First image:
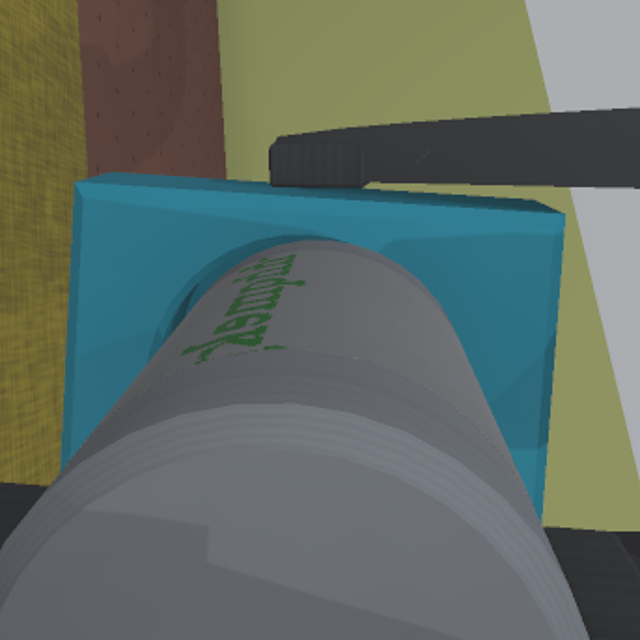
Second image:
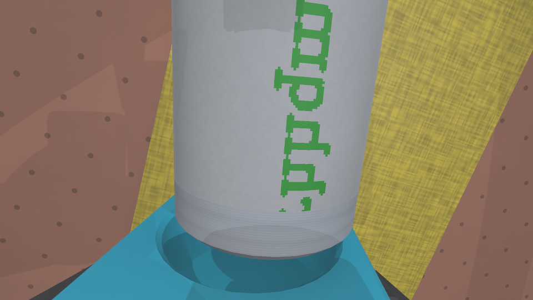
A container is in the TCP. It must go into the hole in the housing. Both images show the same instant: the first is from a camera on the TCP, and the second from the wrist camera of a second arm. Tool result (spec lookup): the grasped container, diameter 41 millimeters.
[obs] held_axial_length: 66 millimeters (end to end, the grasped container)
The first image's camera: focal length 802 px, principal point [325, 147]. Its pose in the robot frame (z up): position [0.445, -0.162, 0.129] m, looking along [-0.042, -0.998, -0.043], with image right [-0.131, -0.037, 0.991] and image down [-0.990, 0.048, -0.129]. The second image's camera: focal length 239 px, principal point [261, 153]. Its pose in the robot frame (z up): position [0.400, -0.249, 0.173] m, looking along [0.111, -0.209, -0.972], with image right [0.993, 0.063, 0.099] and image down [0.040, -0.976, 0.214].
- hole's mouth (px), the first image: [299, 388]
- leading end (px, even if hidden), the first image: [319, 381]
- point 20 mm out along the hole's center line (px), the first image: [291, 444]
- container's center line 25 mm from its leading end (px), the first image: [309, 457]
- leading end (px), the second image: [263, 211]
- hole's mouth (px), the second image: [251, 223]
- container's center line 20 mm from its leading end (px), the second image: [269, 129]
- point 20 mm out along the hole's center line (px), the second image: [255, 149]
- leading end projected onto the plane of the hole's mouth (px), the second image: [262, 230]
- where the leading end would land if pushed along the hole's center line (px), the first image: [319, 369]
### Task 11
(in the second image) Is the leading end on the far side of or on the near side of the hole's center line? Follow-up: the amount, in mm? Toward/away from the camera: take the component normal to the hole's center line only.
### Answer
near side, 3.1 mm
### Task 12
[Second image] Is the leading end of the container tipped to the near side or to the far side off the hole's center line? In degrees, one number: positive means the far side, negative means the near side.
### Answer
-1
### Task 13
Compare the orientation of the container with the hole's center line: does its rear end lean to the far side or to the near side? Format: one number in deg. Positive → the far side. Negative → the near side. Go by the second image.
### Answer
1
